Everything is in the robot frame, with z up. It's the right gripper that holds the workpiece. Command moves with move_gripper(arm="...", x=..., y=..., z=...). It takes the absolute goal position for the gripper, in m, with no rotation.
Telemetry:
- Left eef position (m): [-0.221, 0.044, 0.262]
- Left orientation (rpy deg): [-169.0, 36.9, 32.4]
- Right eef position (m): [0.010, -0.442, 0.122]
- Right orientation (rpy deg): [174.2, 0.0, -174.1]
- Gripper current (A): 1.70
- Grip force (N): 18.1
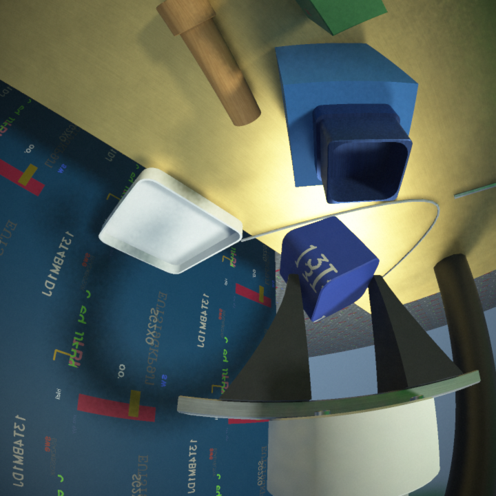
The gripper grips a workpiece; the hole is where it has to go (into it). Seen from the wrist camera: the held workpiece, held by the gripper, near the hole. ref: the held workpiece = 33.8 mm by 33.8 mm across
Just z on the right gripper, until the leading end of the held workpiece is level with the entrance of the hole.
move_gripper(arm="right", x=0.010, y=-0.442, z=0.106)

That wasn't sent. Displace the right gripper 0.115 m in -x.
move_gripper(arm="right", x=-0.105, y=-0.442, z=0.122)
